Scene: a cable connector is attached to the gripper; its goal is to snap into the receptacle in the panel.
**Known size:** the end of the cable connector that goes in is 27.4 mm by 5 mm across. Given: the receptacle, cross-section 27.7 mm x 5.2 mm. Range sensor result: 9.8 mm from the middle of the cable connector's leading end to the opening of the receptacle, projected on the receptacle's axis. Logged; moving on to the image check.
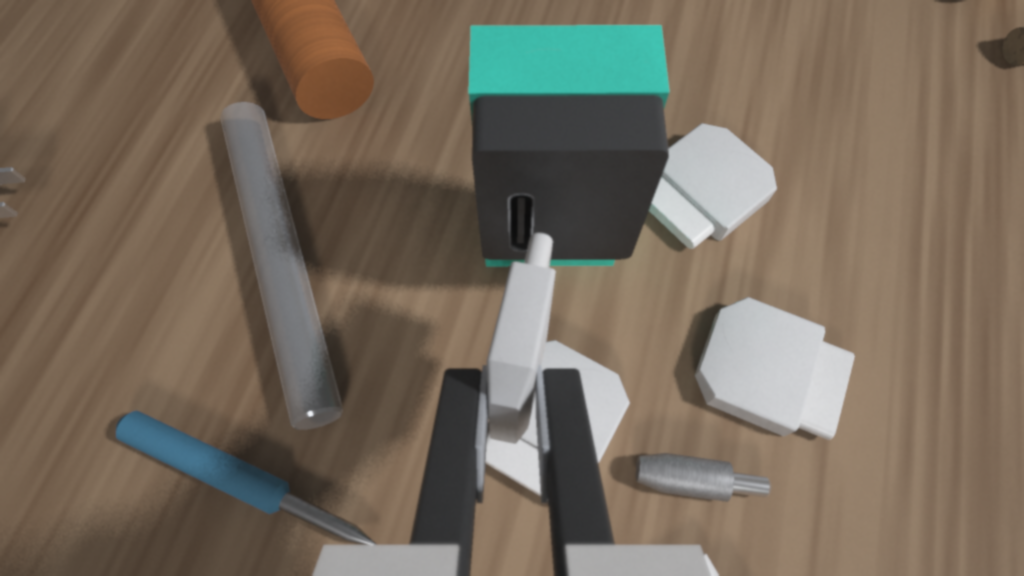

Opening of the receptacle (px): (520, 224)
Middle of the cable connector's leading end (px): (538, 267)
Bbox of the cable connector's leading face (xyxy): [526, 231, 553, 298]
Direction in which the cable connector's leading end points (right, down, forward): [0.20, -0.83, 0.52]
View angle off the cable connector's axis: 56.3°
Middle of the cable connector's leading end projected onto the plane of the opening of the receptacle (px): (538, 231)
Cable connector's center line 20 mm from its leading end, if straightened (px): (540, 348)
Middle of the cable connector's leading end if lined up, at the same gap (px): (521, 262)
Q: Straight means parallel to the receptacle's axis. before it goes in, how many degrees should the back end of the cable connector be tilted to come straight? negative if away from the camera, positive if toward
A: -9.3°
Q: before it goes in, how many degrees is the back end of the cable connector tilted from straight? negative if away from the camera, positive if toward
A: +9.3°
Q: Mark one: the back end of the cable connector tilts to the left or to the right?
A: left
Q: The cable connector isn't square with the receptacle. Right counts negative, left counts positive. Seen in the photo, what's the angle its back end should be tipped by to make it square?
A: -11.5°
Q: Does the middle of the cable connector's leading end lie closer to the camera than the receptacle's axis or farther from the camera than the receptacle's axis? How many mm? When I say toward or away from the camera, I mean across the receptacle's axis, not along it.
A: 3 mm farther
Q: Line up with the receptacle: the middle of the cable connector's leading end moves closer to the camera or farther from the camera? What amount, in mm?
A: 3 mm closer
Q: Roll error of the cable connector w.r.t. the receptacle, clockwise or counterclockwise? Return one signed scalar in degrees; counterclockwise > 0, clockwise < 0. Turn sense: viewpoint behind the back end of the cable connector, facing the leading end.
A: -0.3
